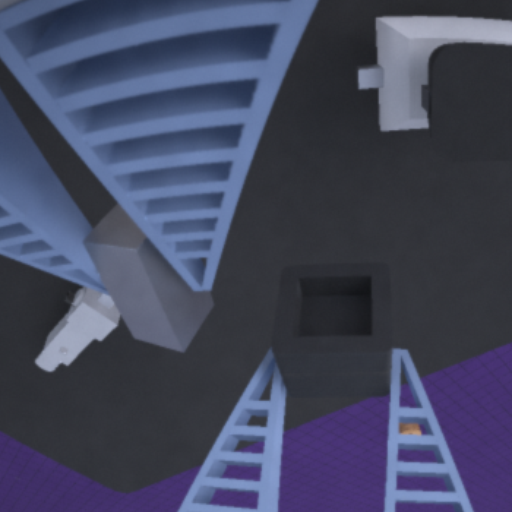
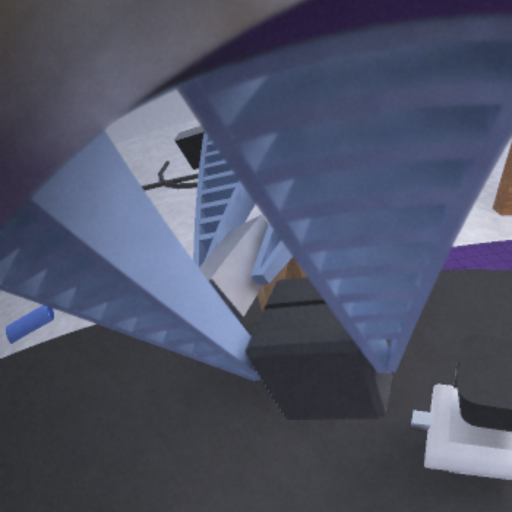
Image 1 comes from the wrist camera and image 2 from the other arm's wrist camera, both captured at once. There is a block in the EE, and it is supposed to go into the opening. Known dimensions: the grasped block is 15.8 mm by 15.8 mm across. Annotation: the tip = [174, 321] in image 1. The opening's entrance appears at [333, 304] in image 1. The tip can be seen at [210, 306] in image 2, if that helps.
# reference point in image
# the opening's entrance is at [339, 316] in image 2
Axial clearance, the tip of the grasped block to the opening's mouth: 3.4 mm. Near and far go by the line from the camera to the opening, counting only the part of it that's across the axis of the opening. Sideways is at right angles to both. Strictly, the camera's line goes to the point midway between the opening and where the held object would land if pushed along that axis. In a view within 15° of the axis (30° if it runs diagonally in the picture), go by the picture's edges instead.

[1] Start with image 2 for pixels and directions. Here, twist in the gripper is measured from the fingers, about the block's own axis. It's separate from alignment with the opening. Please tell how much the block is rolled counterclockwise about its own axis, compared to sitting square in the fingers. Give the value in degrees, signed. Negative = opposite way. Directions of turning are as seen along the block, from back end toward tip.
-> -18
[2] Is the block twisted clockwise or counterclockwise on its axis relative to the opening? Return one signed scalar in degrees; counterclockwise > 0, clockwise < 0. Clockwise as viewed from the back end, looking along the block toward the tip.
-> -18
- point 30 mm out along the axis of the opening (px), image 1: [320, 211]
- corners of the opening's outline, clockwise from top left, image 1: [298, 277], [371, 275], [372, 335], [291, 337]
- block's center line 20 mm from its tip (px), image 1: [149, 265]
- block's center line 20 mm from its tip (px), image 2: [239, 263]
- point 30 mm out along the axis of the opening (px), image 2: [363, 249]
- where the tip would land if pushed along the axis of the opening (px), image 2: [205, 315]
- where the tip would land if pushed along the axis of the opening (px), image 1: [178, 329]
